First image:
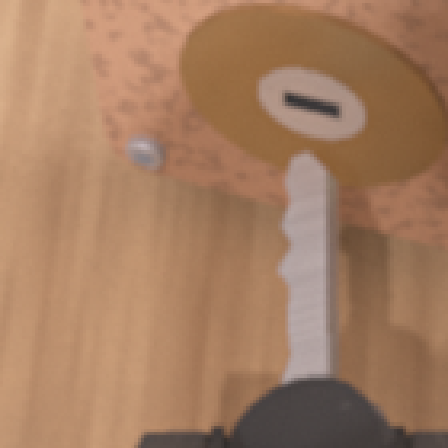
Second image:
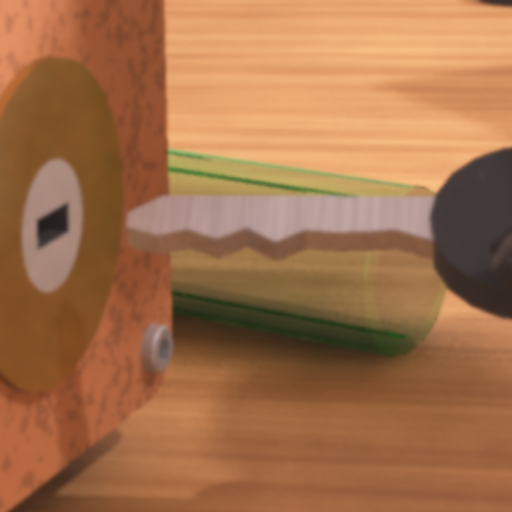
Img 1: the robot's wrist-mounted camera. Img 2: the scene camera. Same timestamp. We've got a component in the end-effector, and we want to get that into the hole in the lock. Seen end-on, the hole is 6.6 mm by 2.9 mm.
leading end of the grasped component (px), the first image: (306, 160)
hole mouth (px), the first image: (311, 104)
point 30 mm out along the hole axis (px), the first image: (228, 337)
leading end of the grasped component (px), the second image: (128, 229)
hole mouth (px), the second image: (52, 225)
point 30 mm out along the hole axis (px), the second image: (363, 256)
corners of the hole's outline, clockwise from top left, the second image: (35, 220), (67, 201), (68, 231), (37, 250)
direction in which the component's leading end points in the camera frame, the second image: [-0.98, -0.02, 0.18]
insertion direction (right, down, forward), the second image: [-0.89, -0.12, 0.43]
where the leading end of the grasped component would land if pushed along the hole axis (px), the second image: (59, 222)
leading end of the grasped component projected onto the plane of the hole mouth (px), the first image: (324, 108)

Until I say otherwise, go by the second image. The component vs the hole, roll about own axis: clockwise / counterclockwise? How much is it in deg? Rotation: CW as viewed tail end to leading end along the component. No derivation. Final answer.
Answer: counterclockwise, 29°

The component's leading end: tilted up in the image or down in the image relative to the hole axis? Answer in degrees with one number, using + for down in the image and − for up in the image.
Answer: +5

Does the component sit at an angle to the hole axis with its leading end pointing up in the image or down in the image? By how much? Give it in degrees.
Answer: down, 5°

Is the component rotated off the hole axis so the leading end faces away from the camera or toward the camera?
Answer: toward

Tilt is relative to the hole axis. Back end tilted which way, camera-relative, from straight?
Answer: Away from the camera.

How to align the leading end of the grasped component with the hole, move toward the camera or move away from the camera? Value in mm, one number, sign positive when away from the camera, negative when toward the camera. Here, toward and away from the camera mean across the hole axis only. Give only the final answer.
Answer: -1.4

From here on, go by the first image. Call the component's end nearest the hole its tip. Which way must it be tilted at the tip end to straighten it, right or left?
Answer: right
